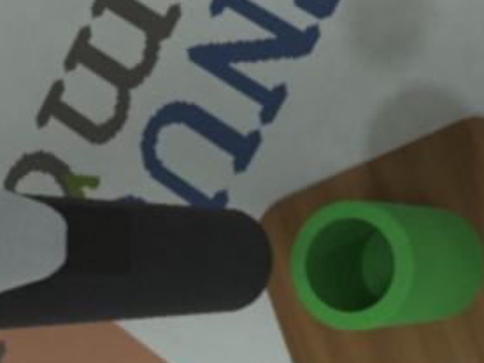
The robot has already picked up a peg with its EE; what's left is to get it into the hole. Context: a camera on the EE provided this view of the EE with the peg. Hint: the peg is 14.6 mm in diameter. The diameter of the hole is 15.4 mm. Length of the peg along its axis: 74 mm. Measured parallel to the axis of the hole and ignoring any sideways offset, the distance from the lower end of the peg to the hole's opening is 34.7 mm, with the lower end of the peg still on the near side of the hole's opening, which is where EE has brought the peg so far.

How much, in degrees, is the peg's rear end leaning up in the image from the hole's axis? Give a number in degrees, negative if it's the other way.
0
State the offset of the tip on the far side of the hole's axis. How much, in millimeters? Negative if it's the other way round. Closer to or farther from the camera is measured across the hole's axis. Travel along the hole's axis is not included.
4.1
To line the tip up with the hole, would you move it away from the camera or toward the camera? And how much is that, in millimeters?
Toward, 4.1 mm
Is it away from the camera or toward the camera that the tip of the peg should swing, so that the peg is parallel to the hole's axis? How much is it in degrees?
0 deg
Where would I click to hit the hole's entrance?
x=349, y=265
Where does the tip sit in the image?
x=228, y=260
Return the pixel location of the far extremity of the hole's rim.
x=305, y=265
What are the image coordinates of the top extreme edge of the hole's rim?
x=348, y=217
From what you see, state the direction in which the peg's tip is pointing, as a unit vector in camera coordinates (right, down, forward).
[0.52, 0.01, 0.85]
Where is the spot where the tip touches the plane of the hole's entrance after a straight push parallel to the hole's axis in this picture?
x=325, y=259
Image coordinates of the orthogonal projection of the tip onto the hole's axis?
x=255, y=266
